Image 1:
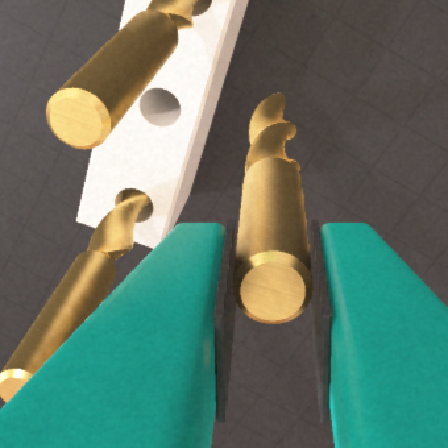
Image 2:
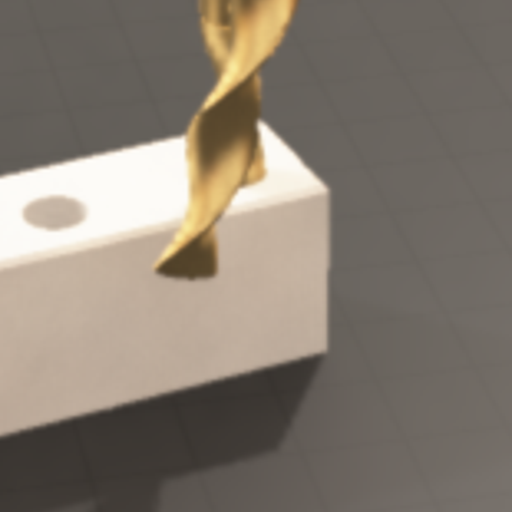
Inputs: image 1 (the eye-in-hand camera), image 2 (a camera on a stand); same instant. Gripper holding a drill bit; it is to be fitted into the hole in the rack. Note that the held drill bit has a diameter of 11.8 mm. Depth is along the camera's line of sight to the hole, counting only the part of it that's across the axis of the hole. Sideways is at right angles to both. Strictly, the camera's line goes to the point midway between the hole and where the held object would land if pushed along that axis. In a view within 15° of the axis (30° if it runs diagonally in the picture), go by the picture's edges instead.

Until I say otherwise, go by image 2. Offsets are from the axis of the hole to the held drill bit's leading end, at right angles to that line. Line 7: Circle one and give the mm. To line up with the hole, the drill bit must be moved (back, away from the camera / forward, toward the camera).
Back, away from the camera, 23.8 mm
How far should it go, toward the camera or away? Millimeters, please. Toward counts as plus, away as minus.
-23.8 mm
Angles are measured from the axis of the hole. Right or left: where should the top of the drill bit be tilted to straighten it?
left
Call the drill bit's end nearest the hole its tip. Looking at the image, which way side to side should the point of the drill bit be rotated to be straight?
Right
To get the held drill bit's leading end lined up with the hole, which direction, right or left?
Left
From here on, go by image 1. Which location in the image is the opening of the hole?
(159, 107)
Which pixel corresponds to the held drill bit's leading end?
(272, 112)
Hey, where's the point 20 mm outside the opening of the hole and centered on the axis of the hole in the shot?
(137, 139)
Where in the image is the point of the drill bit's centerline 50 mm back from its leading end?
(272, 171)
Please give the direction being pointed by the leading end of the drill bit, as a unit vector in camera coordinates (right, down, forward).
[0.00, -0.29, 0.96]
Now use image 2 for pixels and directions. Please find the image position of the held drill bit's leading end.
(185, 271)
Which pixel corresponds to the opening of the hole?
(55, 212)
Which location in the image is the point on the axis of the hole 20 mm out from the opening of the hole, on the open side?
(52, 113)
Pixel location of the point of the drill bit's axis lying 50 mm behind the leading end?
(257, 13)
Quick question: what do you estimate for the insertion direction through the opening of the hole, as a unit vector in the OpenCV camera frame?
[0.02, 0.91, 0.42]
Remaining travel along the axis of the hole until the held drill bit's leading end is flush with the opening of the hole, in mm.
2.4 mm
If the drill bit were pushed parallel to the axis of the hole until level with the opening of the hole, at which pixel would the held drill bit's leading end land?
(185, 283)
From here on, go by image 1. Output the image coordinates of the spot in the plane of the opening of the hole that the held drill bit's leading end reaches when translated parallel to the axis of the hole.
(274, 108)
